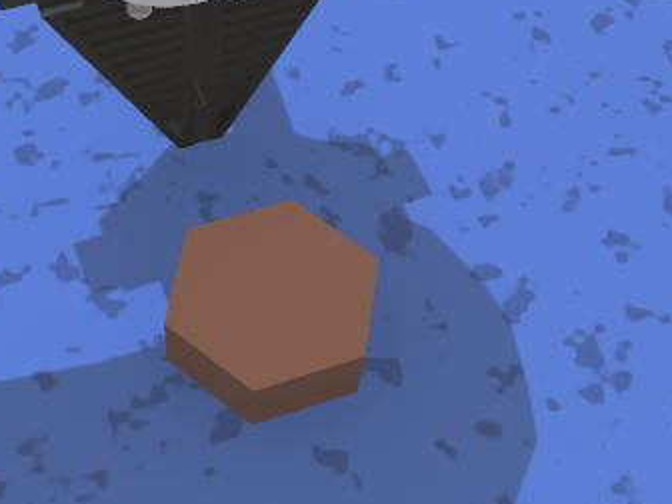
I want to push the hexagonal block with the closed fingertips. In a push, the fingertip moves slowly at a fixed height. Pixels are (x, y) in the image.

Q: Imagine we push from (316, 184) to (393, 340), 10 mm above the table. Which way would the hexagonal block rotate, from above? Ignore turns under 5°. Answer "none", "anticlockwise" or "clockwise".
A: clockwise
